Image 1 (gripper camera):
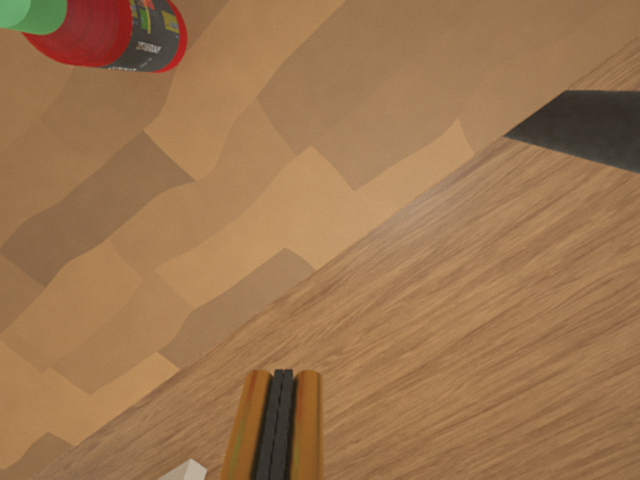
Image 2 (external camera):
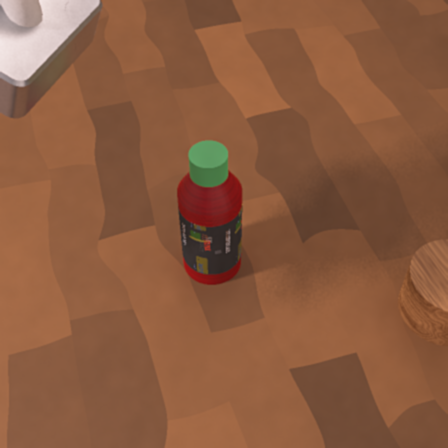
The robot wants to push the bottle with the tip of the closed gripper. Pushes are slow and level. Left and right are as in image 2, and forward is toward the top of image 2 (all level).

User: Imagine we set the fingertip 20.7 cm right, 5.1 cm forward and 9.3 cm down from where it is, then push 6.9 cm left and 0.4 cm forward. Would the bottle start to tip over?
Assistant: Yes.
